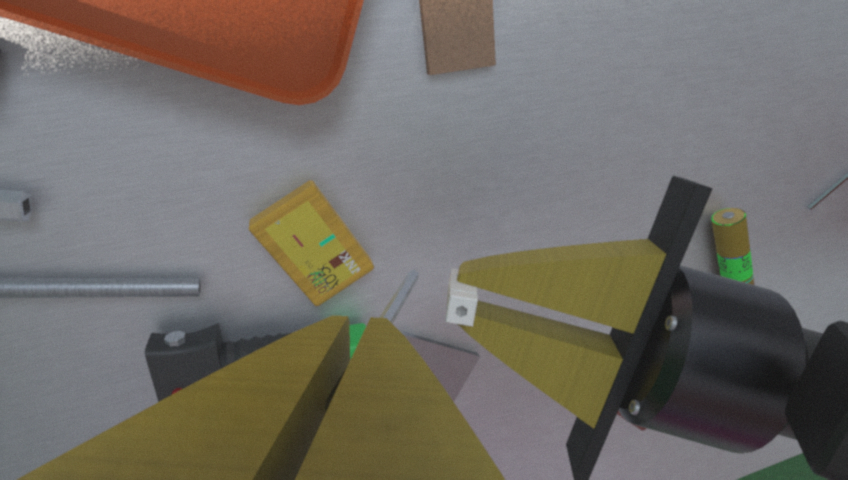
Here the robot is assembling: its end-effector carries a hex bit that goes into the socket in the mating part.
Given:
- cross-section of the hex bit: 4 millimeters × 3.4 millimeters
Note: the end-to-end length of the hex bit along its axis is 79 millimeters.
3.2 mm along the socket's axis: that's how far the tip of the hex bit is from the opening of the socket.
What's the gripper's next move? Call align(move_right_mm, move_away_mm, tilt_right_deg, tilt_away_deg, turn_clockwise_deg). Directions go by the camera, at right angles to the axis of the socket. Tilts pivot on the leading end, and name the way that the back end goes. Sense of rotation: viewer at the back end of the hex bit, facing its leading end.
align(17.9, 12.8, 6, 0, 7)
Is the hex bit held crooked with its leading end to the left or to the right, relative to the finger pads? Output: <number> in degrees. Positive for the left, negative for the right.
-6
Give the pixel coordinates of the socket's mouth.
[461, 311]
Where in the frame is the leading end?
[413, 274]
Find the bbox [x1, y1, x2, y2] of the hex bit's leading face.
[408, 269, 418, 279]
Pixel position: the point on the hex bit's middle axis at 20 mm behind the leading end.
[401, 295]
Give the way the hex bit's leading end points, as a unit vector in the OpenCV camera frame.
[0.15, -0.26, 0.95]
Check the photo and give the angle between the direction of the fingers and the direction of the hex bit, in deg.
6
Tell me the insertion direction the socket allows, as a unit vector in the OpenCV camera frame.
[0.05, -0.28, 0.96]
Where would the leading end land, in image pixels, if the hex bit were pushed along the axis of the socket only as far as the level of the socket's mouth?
[414, 271]
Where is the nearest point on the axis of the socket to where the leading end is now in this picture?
[461, 315]
